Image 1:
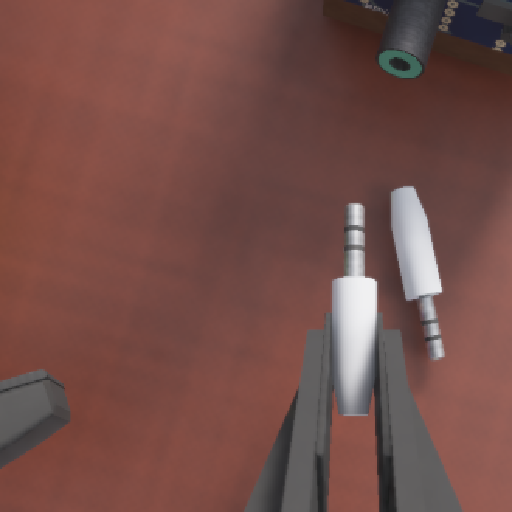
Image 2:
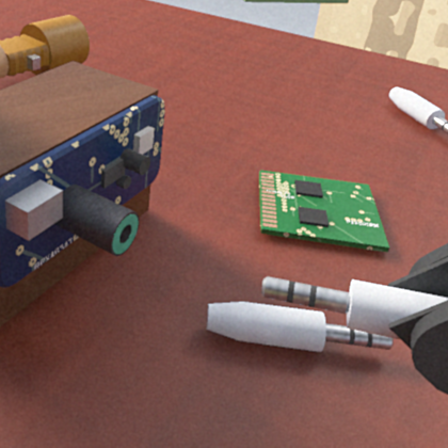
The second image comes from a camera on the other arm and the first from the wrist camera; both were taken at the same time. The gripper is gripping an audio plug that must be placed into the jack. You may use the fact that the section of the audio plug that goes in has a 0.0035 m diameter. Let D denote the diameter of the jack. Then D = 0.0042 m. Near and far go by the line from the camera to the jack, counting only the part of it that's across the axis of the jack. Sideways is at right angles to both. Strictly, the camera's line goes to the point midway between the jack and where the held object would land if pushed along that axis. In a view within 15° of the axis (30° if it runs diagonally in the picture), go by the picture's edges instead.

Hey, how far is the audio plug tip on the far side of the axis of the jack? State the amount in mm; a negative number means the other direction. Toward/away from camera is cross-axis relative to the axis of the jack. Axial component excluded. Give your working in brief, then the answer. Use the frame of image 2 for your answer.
Image 2: tip at (262, 286), jack at (125, 234)
Image 1: tip at (354, 205), jack at (399, 64)
Let g be the gap along the axis, d the offset away from image 2's camera, and s the offset downward in image 2
s ≈ -2.4 mm
In image 2 it looks 24.8 mm out along the axis: 0.89 g + 0.45 d = 24.8
In image 1 it looks -0.3 mm across the axis (right is positive): 0.75 d - 0.67 s = -0.3
Solving: g = 29.2 mm, d = -2.5 mm
Final answer: -2.5
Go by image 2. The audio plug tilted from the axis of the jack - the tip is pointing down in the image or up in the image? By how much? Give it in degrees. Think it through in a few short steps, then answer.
Tip at (262, 286)
20 mm back along its center line: (389, 312)
If it were straight, that would be at (382, 343)
The difference has a component of 32.4 px up in the image
At about 6.44 px/mm, that's 32.4 / 6.44 = 5.0 mm
Its tail end leans asin(5.0 / 20) = 14° that way, so its tip points down in the image
Final answer: Down, 14°
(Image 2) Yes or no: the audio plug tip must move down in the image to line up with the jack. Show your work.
Tip at (262, 286), jack at (125, 234)
Gap along the axis ≈ 29.1 mm
Pushed straight in, it lands at (125, 220)
Its miss has a component of 12.3 px up in the image
Scale that way ≈ 5.15 px/mm
Offset = 12.3 / 5.15 = 2.4 mm
Final answer: Yes
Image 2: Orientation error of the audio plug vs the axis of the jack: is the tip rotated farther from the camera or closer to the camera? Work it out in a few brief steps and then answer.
If it were straight, the audio plug would be seen about 77° from end-on
It's seen about 86° from end-on
Its tail end leans 86 - 77 = 9° farther from the camera, so its tip points closer to the camera
Final answer: Closer
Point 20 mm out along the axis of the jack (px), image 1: (368, 165)
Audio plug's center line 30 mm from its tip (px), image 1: (353, 373)
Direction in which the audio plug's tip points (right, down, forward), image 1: [0.01, -0.99, 0.12]
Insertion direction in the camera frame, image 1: [0.30, -0.95, 0.05]
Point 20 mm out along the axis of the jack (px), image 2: (214, 277)
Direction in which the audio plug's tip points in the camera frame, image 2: [-0.94, -0.12, 0.31]
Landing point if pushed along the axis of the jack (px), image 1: (401, 53)
